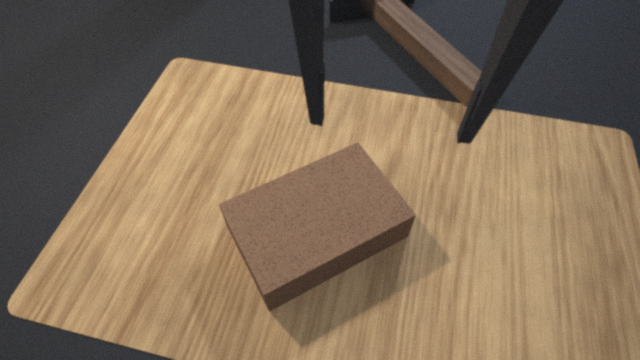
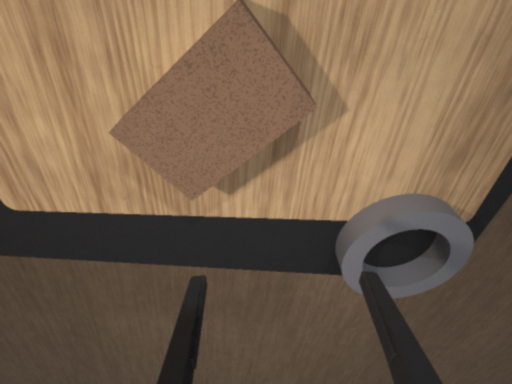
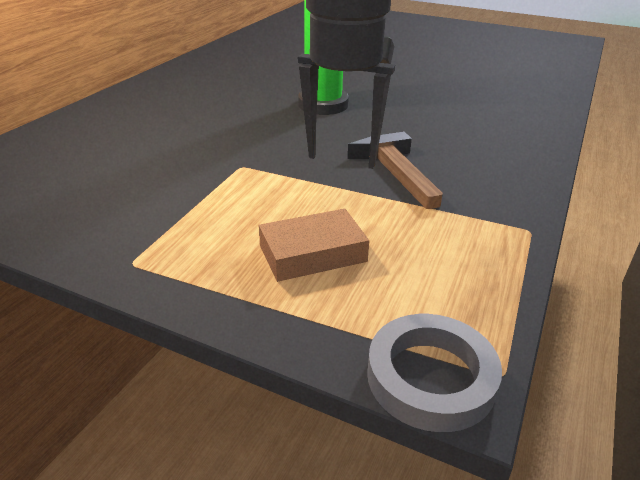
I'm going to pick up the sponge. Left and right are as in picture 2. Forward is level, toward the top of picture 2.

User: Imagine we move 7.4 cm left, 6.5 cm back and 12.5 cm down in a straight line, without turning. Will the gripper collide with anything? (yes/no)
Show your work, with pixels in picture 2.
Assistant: Path of the gripper's tip: [283, 277] to [175, 204]
Height above the table: 13.2 cm to 0.7 cm
Nothing is in the way.
Answer: no
